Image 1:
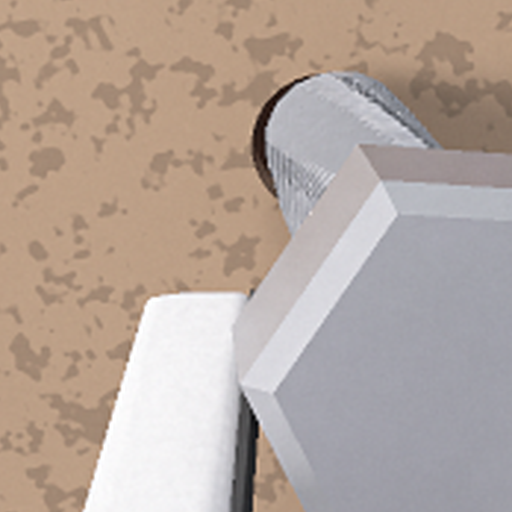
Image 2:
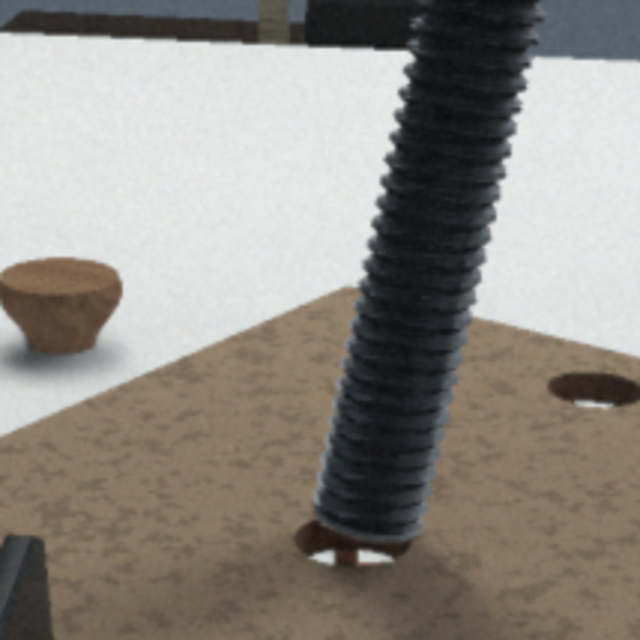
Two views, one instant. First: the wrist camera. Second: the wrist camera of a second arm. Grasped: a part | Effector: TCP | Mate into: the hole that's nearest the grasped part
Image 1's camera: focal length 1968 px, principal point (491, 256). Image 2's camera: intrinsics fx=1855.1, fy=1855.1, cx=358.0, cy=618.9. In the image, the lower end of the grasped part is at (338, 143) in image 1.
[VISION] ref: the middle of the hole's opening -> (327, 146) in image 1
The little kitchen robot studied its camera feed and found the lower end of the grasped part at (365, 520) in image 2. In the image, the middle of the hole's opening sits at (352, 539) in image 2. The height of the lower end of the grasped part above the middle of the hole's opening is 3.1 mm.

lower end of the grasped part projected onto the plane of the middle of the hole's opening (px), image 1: (338, 134)
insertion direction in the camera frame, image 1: [-0.08, -0.35, 0.93]
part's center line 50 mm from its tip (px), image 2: (445, 165)
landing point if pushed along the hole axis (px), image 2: (365, 540)

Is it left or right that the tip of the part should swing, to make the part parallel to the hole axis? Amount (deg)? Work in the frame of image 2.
right, 10 degrees

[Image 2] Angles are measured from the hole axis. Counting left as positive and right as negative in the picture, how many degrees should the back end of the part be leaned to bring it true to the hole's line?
10°
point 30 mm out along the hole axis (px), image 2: (359, 333)

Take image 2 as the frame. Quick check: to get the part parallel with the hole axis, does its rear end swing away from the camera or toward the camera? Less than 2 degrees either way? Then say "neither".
neither
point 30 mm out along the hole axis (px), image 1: (328, 242)
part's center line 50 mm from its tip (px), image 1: (392, 237)

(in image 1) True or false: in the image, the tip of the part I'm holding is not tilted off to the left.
False
